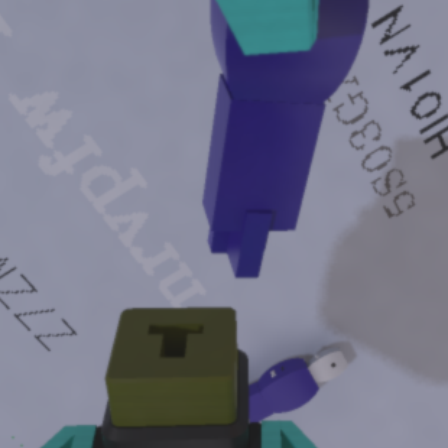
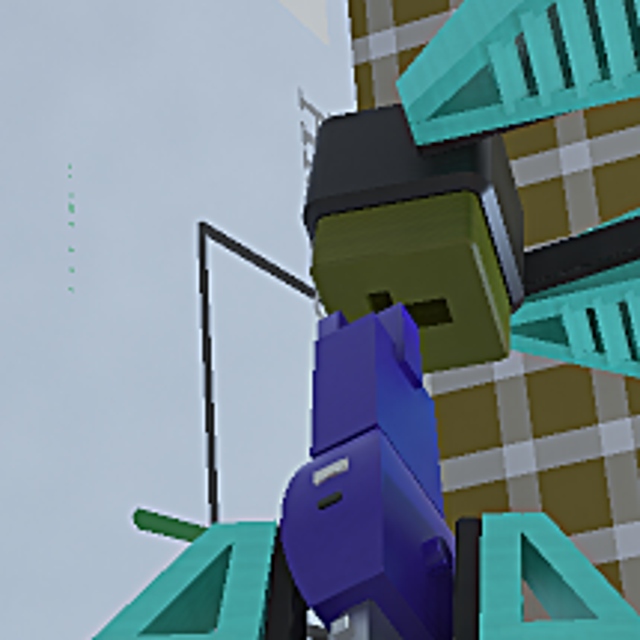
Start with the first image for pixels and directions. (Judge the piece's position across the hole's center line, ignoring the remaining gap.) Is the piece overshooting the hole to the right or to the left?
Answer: right
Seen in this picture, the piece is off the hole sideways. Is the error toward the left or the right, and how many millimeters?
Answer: Toward the right, 9 mm
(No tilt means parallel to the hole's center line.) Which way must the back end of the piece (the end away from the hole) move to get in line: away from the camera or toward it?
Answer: Away from the camera
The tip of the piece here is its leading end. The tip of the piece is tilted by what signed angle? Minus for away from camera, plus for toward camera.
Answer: -8.6°
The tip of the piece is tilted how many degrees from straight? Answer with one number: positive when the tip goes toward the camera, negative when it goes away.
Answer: -8.6°
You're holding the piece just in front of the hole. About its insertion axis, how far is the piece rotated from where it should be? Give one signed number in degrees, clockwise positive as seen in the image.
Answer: -13.7°
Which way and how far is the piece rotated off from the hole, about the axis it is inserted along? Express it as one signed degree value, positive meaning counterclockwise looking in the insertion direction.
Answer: +13.7°
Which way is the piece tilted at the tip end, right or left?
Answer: Left
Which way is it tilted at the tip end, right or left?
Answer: left
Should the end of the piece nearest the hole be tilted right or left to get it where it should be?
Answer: right
